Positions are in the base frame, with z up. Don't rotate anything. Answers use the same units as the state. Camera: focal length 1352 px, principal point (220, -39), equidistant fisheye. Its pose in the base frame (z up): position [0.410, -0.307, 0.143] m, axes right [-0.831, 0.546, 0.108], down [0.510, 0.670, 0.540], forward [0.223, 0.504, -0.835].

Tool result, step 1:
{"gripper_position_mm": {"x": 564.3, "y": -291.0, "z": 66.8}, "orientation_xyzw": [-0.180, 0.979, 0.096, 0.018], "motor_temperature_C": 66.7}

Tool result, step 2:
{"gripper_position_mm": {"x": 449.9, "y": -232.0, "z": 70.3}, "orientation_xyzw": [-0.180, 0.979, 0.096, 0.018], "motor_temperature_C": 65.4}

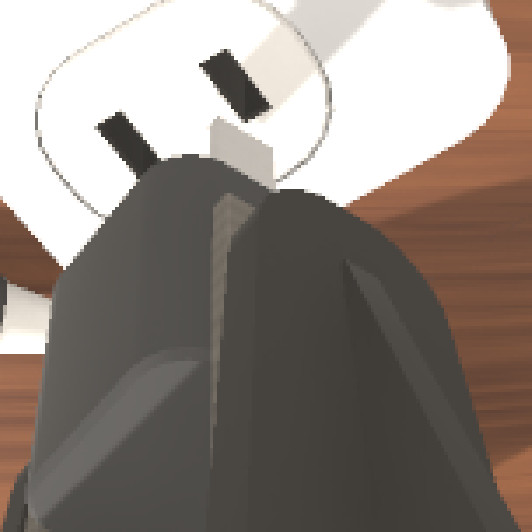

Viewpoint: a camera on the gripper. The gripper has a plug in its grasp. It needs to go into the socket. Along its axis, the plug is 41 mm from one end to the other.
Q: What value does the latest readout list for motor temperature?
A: 65.4 C
